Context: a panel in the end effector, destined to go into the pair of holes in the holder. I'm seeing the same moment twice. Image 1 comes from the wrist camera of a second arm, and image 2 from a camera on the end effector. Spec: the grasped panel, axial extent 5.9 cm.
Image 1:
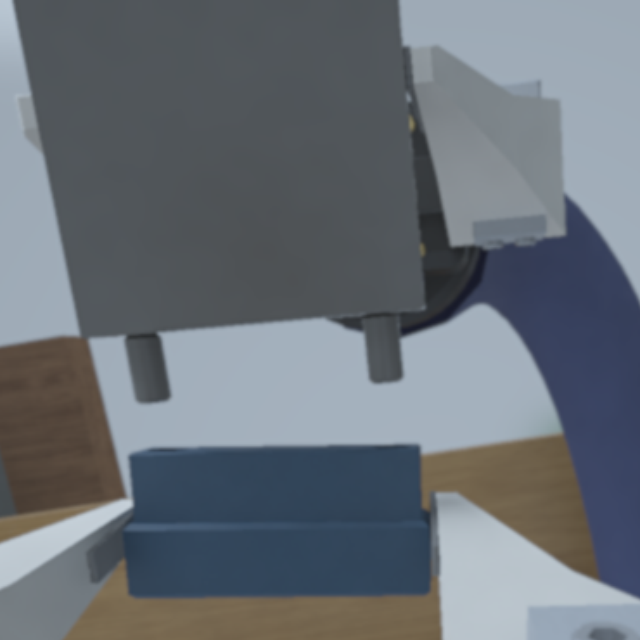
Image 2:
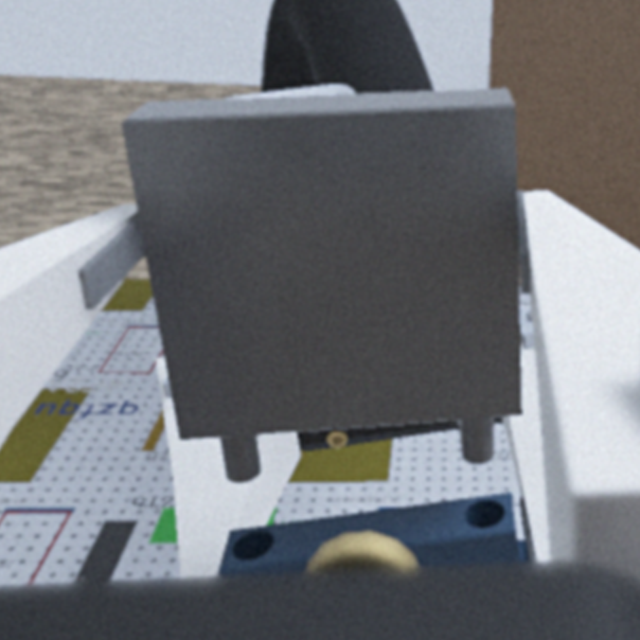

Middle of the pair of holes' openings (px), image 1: (279, 448)
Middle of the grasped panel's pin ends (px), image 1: (270, 392)
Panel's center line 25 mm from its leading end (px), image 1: (246, 222)
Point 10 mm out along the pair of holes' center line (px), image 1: (275, 386)
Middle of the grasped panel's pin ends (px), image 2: (362, 466)
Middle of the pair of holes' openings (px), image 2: (369, 529)
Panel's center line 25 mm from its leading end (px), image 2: (348, 325)
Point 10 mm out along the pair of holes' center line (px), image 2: (359, 479)
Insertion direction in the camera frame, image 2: [0.08, 0.90, 0.42]
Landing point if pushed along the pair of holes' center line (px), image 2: (371, 511)
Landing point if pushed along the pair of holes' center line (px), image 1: (273, 450)
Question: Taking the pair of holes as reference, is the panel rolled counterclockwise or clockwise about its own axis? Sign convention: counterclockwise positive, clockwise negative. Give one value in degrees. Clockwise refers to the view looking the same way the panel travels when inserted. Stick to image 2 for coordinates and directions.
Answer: 0
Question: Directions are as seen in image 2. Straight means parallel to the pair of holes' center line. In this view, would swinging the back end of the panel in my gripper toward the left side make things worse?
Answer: No
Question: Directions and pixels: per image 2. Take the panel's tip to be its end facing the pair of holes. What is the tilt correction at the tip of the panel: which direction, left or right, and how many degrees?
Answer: Right, 5°
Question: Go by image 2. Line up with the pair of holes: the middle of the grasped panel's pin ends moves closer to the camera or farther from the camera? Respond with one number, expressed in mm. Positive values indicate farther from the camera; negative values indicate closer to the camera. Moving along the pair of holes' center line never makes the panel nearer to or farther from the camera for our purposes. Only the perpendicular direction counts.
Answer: -4.1
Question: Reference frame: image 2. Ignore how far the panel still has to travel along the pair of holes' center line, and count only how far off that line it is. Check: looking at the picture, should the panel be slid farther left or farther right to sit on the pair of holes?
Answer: Farther left
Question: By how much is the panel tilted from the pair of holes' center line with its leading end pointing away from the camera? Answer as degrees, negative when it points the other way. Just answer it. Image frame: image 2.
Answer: -3
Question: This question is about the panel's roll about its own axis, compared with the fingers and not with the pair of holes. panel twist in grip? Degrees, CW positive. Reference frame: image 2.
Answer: -4°
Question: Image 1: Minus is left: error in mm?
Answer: -1.0 mm
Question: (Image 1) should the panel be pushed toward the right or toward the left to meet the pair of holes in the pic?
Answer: toward the right
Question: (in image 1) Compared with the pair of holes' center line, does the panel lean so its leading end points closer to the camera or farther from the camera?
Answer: Farther
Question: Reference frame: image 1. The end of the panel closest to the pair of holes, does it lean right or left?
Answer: It leans right.
